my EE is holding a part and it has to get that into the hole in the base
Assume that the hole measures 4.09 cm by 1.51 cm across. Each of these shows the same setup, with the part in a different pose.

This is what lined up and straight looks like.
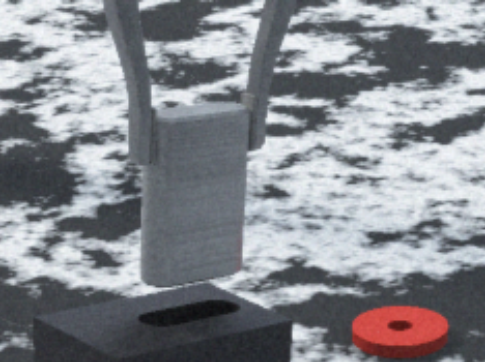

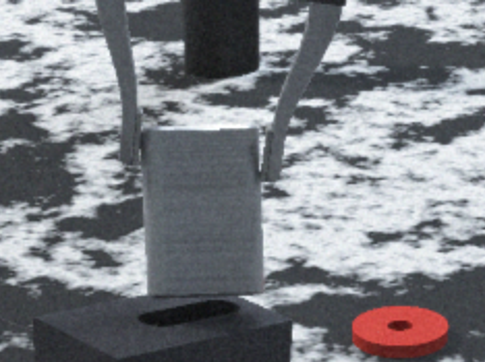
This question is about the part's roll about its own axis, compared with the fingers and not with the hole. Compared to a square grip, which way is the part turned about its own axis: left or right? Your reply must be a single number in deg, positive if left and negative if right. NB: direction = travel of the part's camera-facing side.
-4
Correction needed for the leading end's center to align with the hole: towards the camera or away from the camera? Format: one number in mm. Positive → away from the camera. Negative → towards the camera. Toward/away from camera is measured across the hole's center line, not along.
2
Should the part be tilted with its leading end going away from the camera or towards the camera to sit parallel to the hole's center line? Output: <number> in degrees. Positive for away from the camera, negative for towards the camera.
16
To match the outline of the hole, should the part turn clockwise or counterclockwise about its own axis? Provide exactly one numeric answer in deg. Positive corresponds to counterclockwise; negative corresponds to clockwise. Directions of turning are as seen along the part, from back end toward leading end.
33
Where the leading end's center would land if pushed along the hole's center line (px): (205, 315)

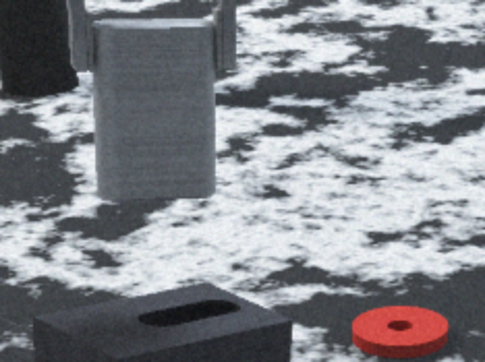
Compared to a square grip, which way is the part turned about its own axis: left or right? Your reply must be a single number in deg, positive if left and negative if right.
0
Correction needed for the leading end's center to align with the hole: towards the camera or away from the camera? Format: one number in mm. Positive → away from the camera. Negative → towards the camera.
-2
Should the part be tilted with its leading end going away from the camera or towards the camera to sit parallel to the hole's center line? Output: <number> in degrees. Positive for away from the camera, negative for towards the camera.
4
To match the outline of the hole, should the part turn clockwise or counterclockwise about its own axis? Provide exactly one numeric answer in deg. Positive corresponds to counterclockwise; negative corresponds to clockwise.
26
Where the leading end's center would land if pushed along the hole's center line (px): (153, 309)

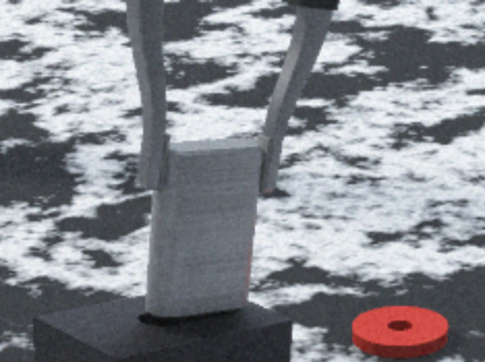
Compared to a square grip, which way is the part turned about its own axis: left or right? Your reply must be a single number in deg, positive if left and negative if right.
0
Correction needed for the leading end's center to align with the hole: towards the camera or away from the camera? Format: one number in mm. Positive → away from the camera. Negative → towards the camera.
4
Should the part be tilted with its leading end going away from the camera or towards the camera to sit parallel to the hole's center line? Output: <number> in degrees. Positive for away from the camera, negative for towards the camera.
1
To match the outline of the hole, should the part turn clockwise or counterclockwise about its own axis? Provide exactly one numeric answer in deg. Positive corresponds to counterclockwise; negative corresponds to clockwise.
2
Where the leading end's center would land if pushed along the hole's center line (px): (196, 316)

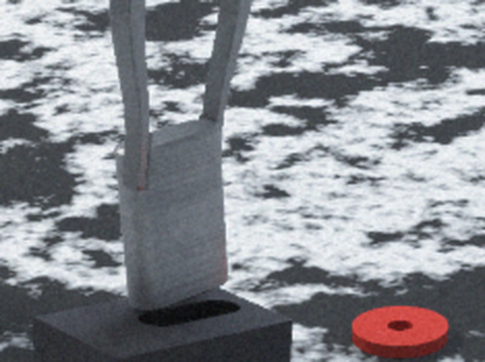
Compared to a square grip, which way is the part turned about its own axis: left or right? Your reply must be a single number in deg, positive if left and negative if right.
20
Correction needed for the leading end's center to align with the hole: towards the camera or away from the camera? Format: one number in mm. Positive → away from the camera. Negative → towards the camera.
-5
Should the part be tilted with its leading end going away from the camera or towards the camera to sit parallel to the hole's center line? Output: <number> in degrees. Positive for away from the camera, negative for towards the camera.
-6
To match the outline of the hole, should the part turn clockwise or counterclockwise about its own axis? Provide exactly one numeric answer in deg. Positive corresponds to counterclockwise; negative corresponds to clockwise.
-1
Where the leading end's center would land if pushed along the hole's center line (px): (178, 307)

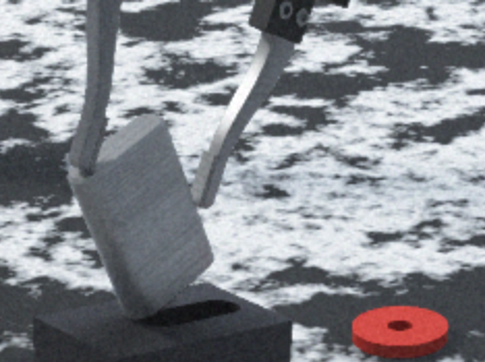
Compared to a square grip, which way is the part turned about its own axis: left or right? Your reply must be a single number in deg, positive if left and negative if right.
-4
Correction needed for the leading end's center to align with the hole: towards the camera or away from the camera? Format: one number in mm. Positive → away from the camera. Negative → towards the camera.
-2
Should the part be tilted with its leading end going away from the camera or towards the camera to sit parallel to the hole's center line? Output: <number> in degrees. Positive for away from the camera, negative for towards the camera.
-16
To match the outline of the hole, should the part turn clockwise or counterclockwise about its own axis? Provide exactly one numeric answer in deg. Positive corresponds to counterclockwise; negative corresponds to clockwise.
-5
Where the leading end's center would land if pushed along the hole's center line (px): (169, 309)

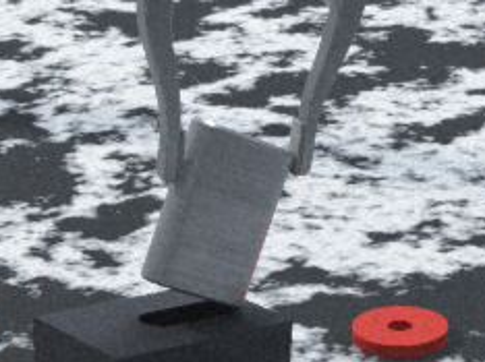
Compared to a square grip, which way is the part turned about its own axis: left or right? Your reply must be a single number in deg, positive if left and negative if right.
-1
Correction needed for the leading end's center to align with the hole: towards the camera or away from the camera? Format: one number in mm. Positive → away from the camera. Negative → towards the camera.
0
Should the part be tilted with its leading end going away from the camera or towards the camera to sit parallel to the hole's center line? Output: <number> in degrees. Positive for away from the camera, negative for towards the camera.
13
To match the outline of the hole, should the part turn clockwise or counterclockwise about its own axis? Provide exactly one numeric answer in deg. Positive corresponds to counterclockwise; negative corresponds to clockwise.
11
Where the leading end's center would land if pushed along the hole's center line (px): (190, 313)

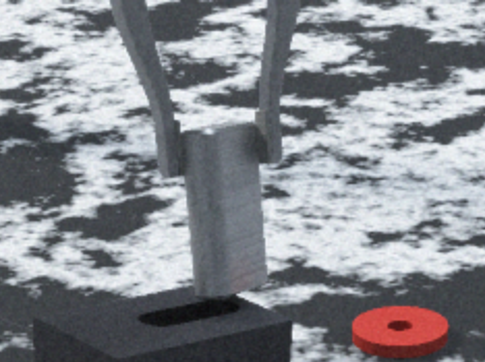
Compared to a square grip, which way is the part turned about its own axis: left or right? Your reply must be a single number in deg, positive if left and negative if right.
-30
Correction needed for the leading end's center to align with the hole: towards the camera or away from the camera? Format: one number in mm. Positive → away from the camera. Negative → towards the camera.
-15
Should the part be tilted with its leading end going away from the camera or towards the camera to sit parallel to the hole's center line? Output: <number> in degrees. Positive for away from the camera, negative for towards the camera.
9
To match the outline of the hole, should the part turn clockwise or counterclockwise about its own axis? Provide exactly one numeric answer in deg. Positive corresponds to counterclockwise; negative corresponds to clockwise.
-25
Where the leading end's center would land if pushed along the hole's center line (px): (231, 301)
